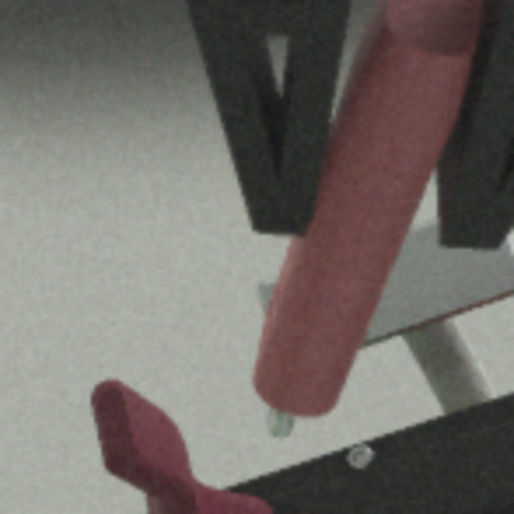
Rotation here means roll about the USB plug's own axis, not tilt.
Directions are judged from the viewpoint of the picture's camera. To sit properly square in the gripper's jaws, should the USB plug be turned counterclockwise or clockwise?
counterclockwise
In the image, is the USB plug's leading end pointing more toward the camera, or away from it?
away
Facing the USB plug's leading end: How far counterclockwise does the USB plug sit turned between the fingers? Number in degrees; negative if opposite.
8
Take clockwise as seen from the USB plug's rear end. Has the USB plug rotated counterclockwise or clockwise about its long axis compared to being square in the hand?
clockwise
